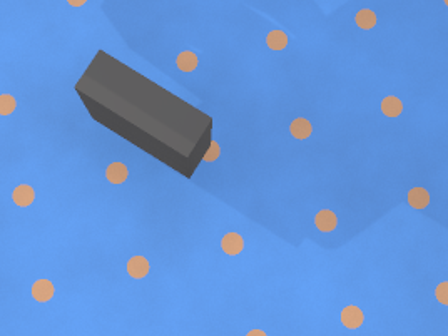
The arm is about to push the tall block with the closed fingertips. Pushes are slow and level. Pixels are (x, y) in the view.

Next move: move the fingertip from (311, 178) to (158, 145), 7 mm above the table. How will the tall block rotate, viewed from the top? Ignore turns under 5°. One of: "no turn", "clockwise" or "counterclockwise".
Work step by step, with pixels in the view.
In the view, it goes mostly left.
The center of mass is at (147, 118). Projected to the push's height, it's at (150, 128).
The push's line passes below the center of mass.
Pushing left, below the center of mass, turns it clockwise.
Answer: clockwise
